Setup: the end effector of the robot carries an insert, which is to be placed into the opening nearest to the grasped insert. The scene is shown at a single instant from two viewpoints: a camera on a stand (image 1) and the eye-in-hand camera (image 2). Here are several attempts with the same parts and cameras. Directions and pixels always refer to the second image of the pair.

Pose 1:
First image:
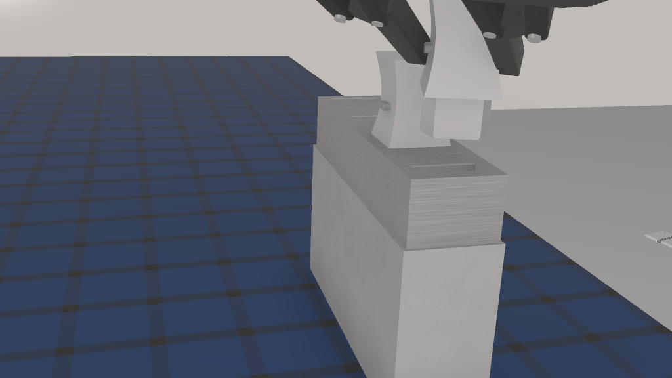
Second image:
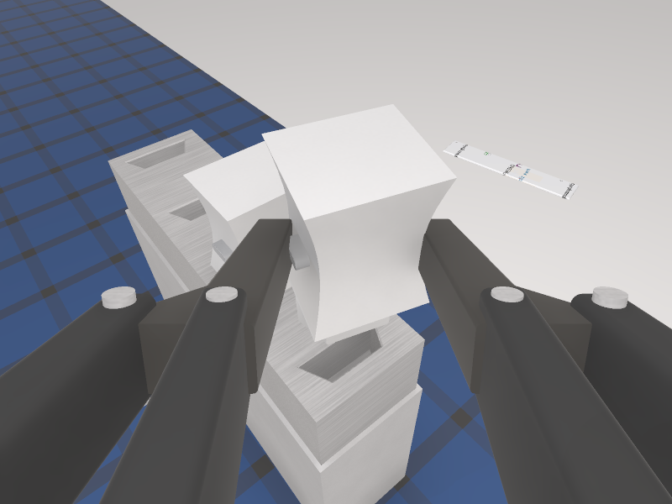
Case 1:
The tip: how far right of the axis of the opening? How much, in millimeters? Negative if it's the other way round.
2
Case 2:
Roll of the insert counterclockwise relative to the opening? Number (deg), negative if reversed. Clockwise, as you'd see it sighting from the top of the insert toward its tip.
-17
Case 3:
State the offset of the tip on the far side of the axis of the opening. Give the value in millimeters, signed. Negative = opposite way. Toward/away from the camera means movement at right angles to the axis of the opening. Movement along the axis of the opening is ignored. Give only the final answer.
1

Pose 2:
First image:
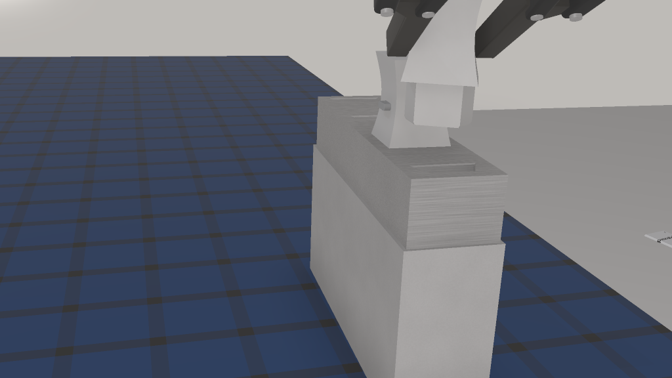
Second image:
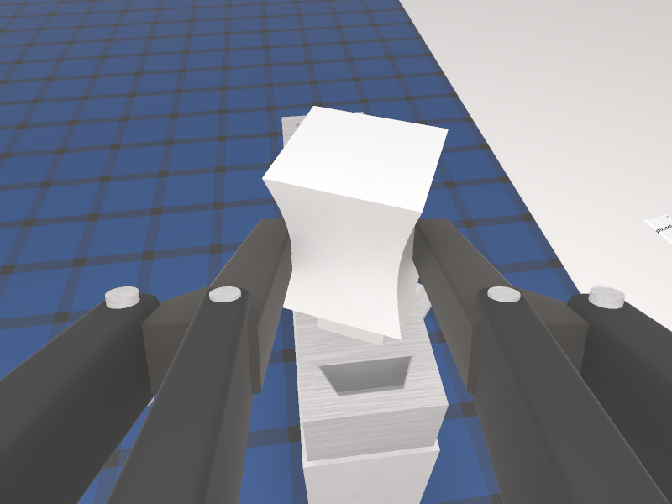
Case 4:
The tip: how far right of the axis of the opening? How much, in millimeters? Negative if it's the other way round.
-5
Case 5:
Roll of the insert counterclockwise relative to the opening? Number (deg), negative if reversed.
-25
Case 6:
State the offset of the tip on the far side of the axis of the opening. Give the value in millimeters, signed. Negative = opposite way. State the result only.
7

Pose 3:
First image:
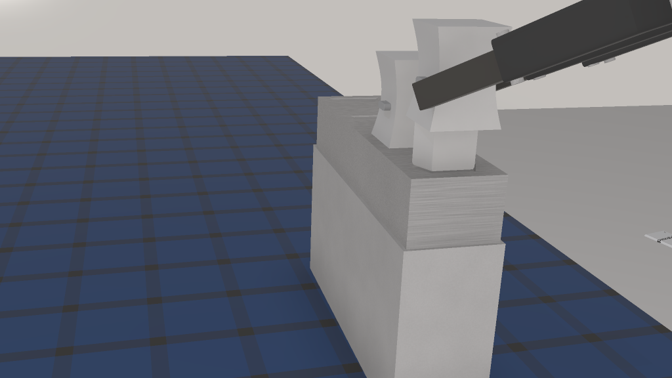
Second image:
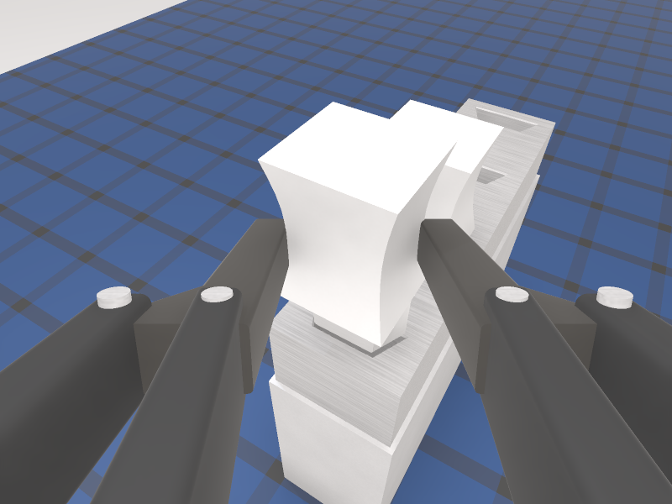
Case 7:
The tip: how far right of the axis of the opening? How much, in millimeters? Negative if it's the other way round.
0
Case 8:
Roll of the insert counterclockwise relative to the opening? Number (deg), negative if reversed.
0
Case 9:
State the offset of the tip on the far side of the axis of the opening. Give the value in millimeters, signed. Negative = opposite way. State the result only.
0

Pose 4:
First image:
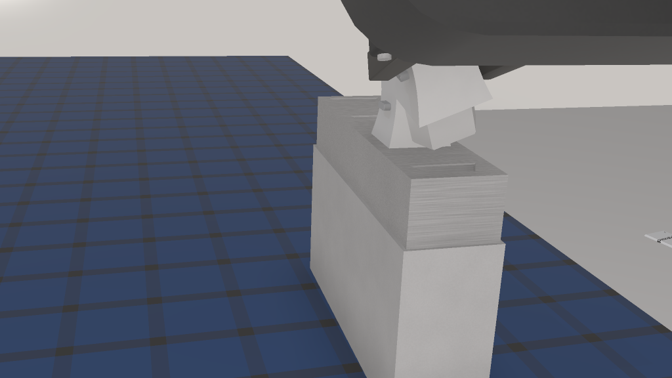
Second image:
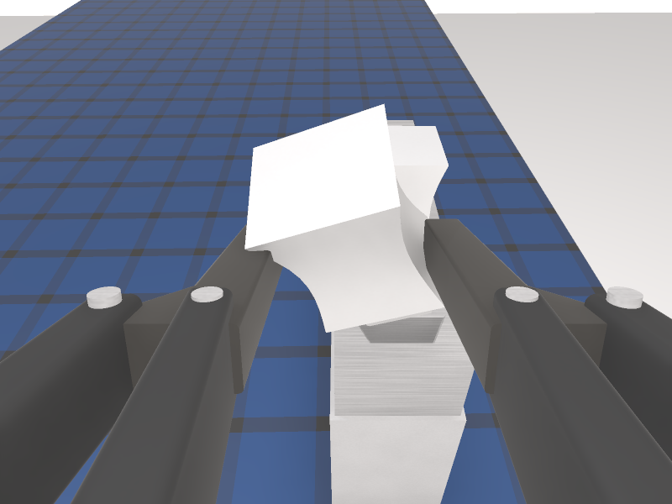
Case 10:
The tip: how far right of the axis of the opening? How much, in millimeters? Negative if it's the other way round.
-2
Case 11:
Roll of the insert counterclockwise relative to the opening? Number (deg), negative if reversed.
0
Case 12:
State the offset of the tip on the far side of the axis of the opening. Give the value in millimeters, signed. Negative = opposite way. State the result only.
-4

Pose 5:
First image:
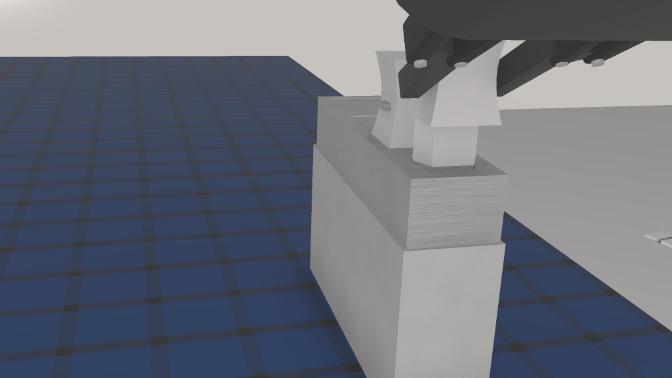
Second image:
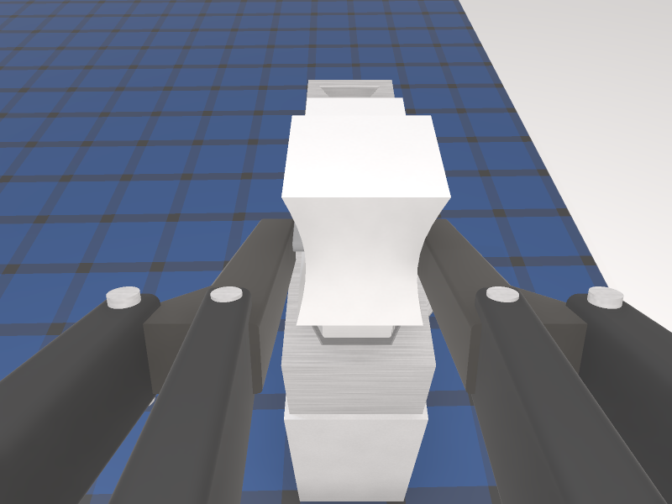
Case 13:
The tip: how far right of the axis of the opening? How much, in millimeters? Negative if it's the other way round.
0
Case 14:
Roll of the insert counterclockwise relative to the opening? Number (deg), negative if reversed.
0
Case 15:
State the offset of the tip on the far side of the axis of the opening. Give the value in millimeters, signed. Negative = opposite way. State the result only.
0
